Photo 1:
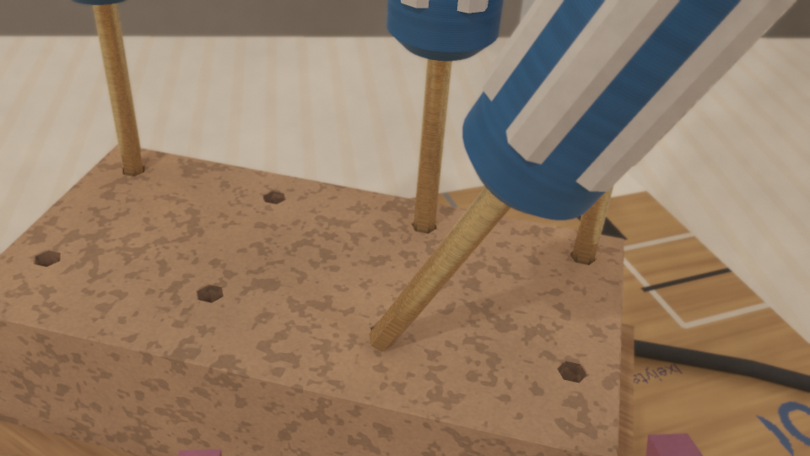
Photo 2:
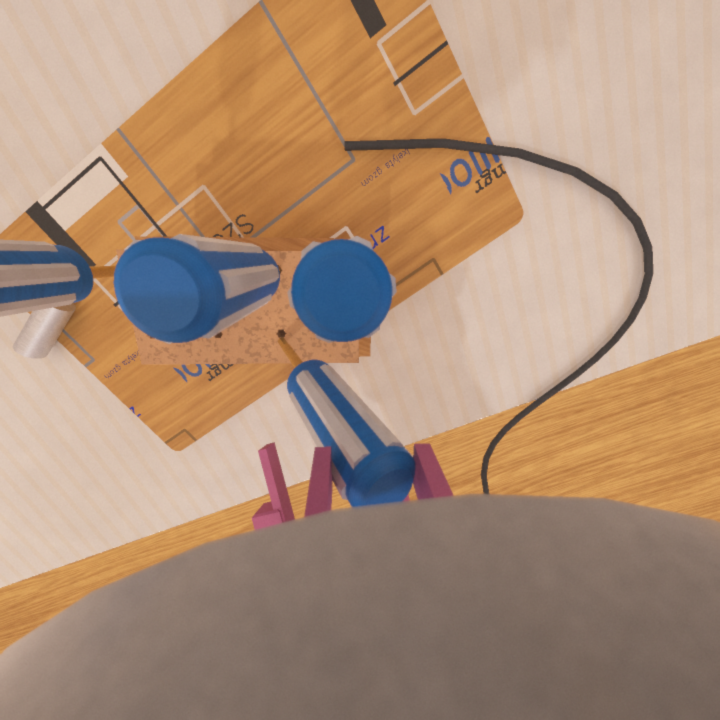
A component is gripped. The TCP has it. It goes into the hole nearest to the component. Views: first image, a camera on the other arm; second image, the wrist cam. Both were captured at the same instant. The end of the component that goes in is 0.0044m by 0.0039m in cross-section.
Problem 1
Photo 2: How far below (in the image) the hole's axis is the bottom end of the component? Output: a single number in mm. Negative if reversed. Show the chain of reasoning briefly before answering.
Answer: Leading end at (281,340), hole at (281,333)
Gap along the axis ≈ 0.9 mm
Pushed straight in, it lands at (281,340)
Its miss has a component of 6.7 px down in the image
Scale that way ≈ 1.87 px/mm
Offset = 6.7 / 1.87 = 3.6 mm
Answer: 3.6

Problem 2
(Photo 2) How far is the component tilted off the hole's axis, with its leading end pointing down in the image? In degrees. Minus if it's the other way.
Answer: -7

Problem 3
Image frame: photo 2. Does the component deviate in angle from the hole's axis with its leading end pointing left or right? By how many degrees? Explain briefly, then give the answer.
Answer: Leading end at (281,340)
50 mm back along its center line: (312,384)
If it were straight, that would be at (255,375)
The difference has a component of 53.6 px right
At about 2.66 px/mm, that's 53.6 / 2.66 = 20.2 mm
Its back end leans asin(20.2 / 50) = 24° that way, so its leading end points left
Answer: left, 24 degrees

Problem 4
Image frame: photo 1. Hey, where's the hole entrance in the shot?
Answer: (384,330)

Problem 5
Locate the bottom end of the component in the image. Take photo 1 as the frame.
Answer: (379,340)

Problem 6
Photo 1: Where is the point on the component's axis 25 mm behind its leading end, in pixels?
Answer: (447,258)

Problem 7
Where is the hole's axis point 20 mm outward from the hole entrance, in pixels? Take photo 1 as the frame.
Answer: (390,239)

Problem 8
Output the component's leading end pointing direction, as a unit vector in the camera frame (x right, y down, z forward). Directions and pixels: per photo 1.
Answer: [-0.42, 0.58, 0.70]

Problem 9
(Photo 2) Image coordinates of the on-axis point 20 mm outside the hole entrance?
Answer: (273,343)

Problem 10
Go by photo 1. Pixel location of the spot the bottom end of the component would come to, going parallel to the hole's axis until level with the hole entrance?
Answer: (379,344)

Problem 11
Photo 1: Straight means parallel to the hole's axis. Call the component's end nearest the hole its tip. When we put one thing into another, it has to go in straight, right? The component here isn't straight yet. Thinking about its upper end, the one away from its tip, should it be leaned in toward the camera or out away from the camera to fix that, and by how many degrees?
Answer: Out away from the camera, 12 degrees.

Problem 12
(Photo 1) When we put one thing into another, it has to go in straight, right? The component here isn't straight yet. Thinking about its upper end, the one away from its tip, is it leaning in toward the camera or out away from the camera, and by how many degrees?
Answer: In toward the camera, 12 degrees.
